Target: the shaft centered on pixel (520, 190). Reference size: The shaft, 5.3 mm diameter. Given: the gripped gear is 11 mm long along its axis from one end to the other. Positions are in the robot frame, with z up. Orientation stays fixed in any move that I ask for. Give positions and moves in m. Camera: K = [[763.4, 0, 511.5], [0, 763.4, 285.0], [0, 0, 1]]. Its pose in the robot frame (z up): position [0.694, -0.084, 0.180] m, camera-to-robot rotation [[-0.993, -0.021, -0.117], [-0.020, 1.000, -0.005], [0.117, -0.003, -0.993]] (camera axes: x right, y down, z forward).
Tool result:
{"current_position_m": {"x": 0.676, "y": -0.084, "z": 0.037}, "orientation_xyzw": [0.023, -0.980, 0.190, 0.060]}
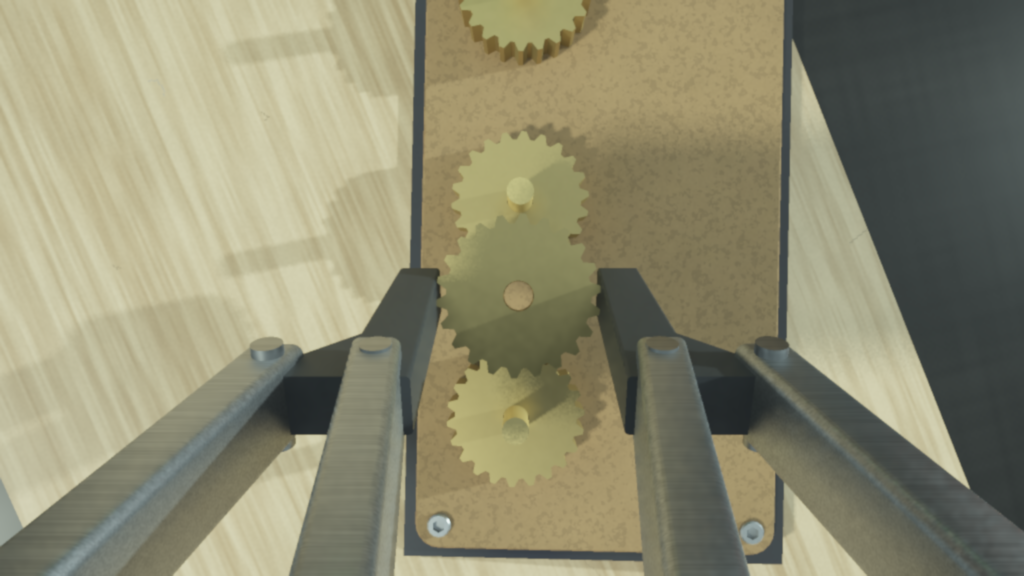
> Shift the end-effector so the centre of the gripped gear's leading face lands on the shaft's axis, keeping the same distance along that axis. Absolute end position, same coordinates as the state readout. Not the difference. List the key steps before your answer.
Now at {"x": 0.676, "y": -0.084, "z": 0.037}
Move by {"x": 0.000, "y": -0.020, "z": 0.000}
x: 0.676 + 0.000 = 0.676
y: -0.084 - 0.020 = -0.104
z: 0.037 + 0.000 = 0.037
So: {"x": 0.676, "y": -0.104, "z": 0.037}
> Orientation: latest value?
[0.023, -0.980, 0.190, 0.060]
